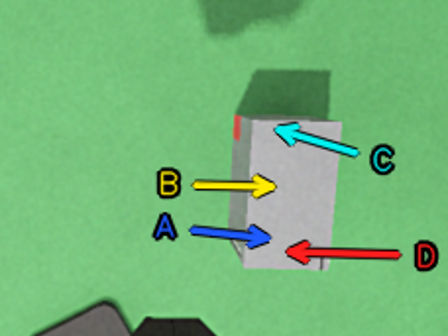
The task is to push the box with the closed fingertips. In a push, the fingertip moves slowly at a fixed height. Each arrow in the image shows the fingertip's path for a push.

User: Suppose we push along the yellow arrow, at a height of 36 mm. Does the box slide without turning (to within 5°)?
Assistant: Yes
